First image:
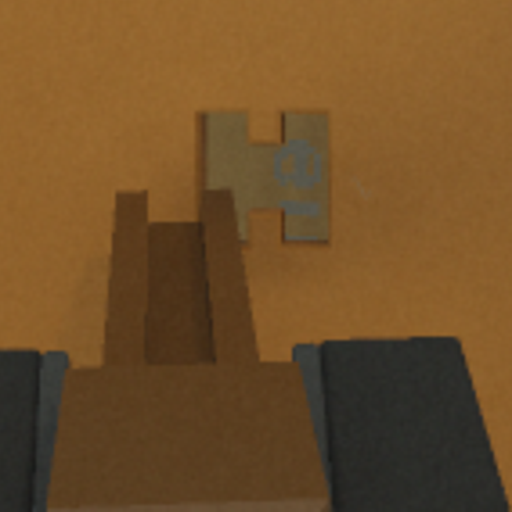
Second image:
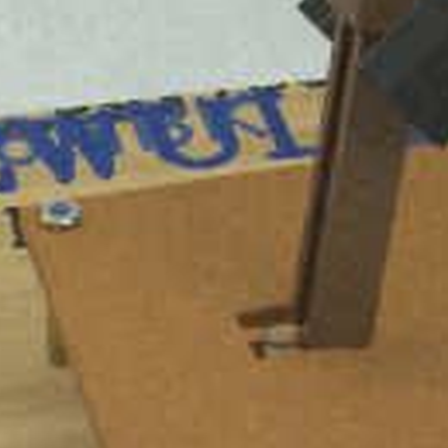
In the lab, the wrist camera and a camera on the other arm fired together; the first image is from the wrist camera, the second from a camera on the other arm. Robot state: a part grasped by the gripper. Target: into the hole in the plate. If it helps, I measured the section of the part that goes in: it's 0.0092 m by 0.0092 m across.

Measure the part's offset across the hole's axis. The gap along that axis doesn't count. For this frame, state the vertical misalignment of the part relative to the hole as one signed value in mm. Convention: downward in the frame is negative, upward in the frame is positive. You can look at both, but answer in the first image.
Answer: -5.0 mm

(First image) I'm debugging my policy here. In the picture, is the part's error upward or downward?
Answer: Downward

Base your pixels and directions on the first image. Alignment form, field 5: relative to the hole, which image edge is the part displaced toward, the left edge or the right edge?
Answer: Left edge

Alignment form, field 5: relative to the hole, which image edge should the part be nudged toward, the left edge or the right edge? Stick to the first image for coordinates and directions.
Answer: Right edge

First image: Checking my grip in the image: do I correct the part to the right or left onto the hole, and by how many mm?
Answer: Right, 6.7 mm

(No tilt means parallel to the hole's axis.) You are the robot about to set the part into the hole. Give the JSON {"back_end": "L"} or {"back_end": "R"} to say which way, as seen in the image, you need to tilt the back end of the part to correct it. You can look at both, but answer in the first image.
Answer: {"back_end": "L"}

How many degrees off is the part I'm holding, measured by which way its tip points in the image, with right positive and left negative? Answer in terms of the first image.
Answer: -10.1°

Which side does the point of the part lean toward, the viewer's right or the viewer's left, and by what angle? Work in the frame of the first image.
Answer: The viewer's left, 10.1°

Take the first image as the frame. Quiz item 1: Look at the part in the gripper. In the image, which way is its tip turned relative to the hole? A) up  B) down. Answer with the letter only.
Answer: A

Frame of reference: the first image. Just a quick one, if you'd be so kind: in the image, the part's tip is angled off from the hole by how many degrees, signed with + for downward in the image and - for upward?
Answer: -8.6°
